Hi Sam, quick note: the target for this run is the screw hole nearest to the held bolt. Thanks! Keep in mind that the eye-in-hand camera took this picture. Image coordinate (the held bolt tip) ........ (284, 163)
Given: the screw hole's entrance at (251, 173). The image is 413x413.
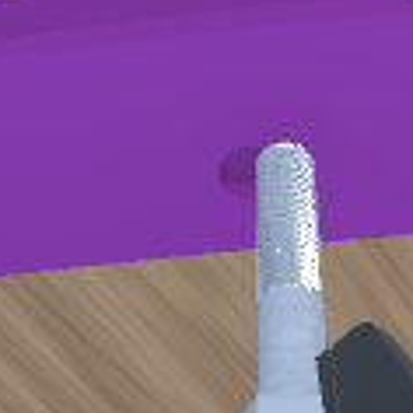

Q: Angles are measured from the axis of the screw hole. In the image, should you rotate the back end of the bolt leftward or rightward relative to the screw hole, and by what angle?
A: Rightward, 2°
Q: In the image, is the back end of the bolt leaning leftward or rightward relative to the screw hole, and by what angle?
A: Leftward, 2°
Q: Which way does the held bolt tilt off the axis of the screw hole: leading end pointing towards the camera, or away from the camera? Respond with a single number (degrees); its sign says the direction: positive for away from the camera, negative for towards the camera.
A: -2
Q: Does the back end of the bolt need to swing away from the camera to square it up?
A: No
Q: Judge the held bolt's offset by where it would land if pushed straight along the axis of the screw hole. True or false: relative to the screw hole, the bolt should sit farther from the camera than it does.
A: True
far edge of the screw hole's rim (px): (253, 199)
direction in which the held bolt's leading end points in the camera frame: [0.04, -0.73, 0.68]
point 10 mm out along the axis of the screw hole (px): (254, 216)
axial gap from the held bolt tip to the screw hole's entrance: 2.9 mm
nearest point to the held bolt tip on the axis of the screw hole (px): (252, 185)
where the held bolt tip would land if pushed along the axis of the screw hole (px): (283, 151)
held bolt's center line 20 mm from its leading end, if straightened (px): (294, 257)
